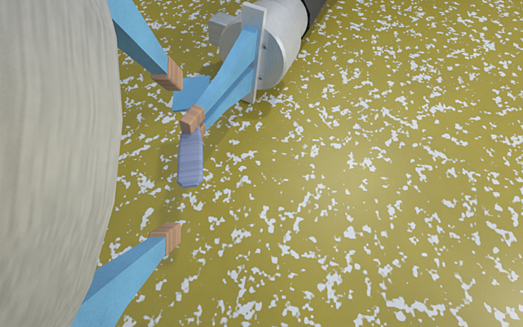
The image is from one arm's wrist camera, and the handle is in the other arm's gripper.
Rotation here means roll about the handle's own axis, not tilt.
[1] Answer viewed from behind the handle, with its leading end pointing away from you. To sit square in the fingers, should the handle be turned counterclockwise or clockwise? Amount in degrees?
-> 9 degrees counterclockwise
